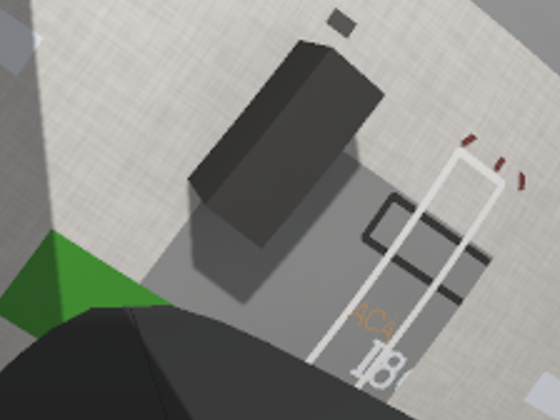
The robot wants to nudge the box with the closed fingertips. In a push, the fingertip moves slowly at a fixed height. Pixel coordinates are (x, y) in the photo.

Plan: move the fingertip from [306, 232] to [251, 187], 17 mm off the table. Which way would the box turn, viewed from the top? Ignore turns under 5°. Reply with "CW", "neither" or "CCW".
CW
